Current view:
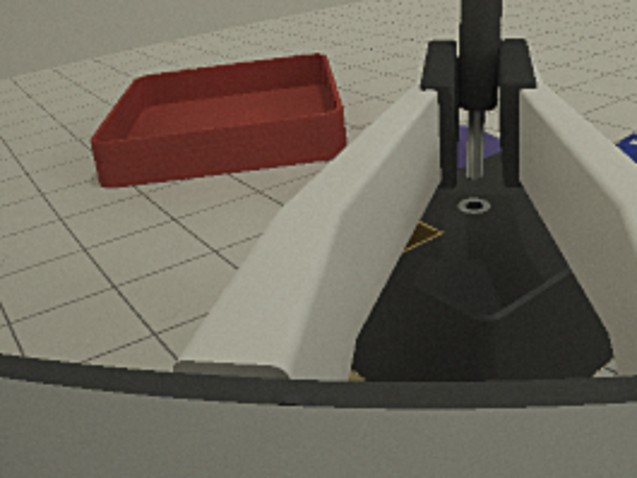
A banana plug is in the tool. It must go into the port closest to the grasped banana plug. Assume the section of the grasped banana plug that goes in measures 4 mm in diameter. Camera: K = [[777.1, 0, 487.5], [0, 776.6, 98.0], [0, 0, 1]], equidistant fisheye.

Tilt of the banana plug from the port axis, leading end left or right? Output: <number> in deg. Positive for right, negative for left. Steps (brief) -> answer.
Leading end at (474, 177)
30 mm back along its center line: (479, 54)
If it were straight, that would be at (474, 55)
The difference has a component of 4.4 px right
At about 4.48 px/mm, that's 4.4 / 4.48 = 1.0 mm
Its rear end leans asin(1.0 / 30) = 2° that way, so its leading end points left
Final answer: -2
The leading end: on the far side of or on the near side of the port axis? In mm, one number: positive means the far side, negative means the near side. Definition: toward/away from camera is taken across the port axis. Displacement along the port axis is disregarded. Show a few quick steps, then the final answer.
Leading end at (474, 177), port at (474, 205)
Gap along the axis ≈ 6.6 mm
Pushed straight in, it lands at (473, 202)
Its miss has a component of 3.4 px to the far side
Scale that way ≈ 1.91 px/mm
Offset = 3.4 / 1.91 = 1.8 mm
Final answer: 1.8
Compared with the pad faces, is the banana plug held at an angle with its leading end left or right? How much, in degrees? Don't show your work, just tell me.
3 degrees left
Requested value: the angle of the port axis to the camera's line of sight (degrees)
63
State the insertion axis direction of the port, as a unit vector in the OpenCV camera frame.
[-0.01, 0.94, 0.33]
